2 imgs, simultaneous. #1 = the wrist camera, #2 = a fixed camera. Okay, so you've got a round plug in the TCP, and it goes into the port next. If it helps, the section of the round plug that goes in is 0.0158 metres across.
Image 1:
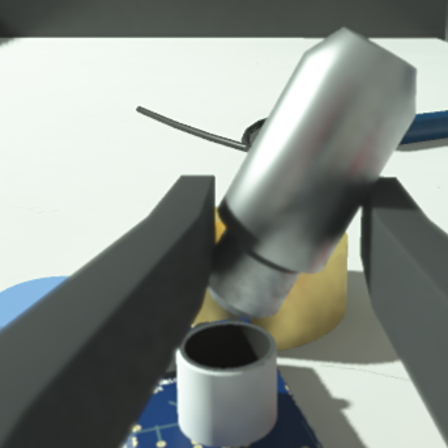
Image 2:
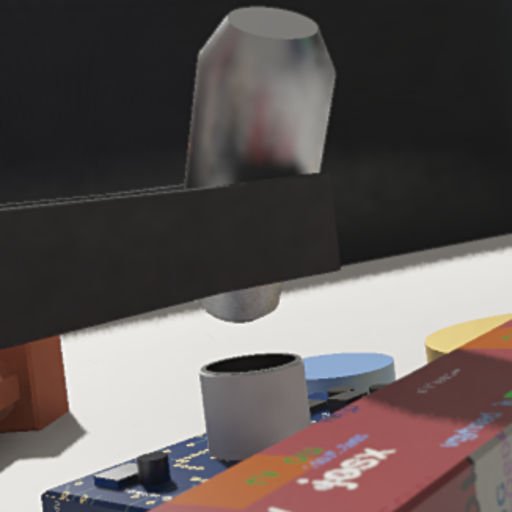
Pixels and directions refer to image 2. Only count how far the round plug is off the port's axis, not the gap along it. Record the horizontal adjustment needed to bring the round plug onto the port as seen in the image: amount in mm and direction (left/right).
2 mm right
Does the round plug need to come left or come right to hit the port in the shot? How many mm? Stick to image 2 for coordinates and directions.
Right, 2 mm
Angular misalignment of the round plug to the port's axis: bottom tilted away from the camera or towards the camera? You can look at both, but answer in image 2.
Away
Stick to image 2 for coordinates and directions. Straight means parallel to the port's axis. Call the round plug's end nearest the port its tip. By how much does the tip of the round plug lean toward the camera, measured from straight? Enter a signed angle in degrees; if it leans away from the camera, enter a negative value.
-26°
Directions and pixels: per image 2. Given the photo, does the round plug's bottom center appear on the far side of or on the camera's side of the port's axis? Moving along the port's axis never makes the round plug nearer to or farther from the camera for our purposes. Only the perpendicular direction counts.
Camera's side
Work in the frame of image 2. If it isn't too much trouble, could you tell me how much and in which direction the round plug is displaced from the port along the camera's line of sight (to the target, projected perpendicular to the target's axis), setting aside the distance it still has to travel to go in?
3 mm toward the camera
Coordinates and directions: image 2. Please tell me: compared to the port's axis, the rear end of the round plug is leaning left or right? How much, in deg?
Right, 12°
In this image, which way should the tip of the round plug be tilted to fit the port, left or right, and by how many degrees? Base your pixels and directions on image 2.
Right, 12 degrees
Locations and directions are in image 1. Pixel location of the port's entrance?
[227, 345]
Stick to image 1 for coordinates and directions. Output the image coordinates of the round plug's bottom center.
[234, 298]
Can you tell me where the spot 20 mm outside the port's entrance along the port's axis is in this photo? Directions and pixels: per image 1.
[226, 246]
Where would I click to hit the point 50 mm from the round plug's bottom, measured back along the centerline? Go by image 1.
[372, 61]
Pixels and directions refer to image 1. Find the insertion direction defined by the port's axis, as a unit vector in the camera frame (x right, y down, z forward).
[-0.01, 0.98, 0.21]
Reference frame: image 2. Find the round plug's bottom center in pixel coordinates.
[233, 305]
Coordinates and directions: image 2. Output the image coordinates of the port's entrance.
[250, 363]
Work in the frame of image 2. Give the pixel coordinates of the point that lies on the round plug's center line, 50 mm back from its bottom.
[270, 38]
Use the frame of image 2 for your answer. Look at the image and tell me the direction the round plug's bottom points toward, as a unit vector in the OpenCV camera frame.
[-0.12, 0.88, 0.47]
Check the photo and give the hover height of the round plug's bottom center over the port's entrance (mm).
11 mm
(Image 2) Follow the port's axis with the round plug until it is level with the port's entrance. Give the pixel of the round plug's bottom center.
[241, 367]
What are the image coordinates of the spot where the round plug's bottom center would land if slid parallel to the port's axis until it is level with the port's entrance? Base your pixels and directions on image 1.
[235, 353]
